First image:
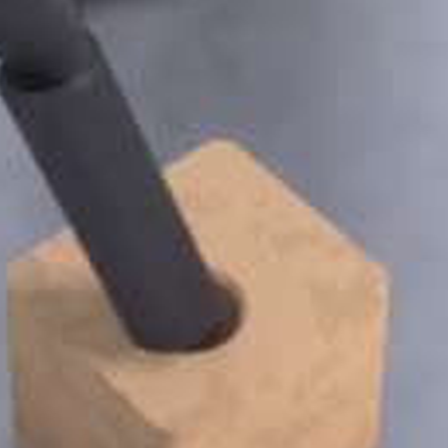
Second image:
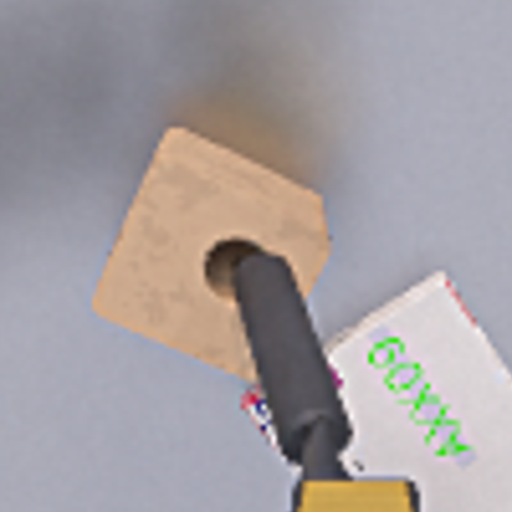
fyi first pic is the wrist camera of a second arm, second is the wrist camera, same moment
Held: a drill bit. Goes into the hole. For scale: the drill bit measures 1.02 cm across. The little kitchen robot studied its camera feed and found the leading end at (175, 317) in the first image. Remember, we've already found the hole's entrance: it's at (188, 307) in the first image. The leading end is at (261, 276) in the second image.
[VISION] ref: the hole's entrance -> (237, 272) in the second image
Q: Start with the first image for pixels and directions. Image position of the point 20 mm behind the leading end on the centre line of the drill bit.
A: (115, 197)

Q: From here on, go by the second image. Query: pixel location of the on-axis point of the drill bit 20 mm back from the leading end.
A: (286, 350)

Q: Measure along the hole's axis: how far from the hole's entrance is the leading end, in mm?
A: 3 mm

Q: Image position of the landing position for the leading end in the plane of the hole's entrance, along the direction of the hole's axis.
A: (261, 270)

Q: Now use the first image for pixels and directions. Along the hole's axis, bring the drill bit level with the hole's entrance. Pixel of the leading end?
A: (175, 336)

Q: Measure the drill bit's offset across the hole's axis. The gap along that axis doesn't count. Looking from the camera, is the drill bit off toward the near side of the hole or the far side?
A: Near side

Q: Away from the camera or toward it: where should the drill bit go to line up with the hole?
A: Away from it

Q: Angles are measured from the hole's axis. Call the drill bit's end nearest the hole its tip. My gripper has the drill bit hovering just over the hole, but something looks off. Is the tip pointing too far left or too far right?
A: Too far right.

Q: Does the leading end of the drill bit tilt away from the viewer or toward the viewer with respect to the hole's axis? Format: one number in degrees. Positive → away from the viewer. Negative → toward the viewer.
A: 4

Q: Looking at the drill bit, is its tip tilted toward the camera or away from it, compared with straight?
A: away

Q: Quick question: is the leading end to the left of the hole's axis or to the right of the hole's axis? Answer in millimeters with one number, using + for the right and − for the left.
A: -1

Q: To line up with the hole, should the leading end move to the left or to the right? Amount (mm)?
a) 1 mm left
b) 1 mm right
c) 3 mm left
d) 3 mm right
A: b

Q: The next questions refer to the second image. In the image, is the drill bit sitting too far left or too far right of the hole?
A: Right

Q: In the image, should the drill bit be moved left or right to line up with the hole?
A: Left

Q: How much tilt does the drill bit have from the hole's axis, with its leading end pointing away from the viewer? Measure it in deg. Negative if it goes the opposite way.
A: -14

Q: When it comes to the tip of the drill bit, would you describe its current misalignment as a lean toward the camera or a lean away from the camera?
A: Toward

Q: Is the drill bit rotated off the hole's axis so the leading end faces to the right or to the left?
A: left
